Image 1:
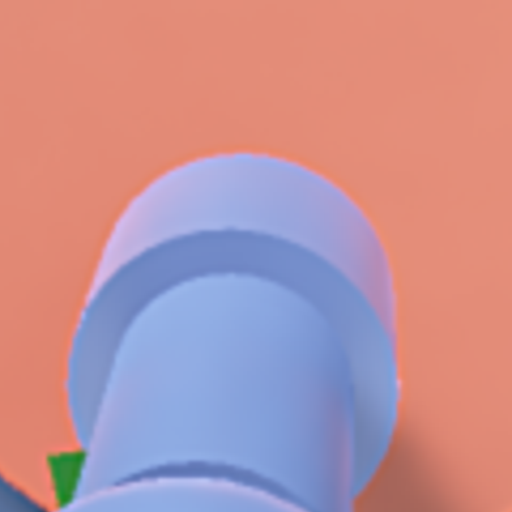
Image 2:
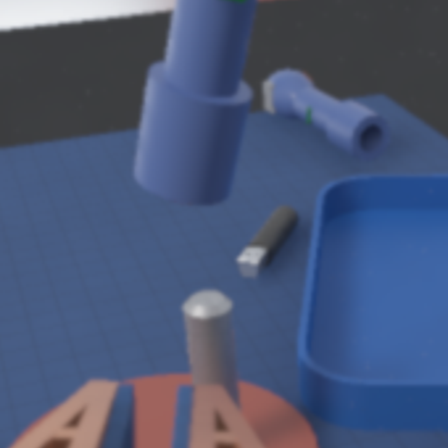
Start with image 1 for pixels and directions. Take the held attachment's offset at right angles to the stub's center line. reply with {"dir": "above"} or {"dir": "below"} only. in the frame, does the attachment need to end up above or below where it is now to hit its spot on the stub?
{"dir": "below"}

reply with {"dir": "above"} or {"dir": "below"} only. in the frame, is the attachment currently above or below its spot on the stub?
{"dir": "above"}

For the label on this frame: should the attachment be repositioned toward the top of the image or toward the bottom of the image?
Bottom

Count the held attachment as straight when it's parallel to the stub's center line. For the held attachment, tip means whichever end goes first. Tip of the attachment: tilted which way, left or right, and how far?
4° to the right

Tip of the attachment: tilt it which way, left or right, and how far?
4° to the left

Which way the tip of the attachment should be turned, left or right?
It should be turned to the left.

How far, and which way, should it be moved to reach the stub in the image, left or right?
6.5 mm right

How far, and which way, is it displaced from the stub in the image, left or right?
6.5 mm left

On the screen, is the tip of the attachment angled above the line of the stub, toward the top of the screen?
Yes

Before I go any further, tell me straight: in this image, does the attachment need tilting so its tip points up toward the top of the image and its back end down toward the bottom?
No
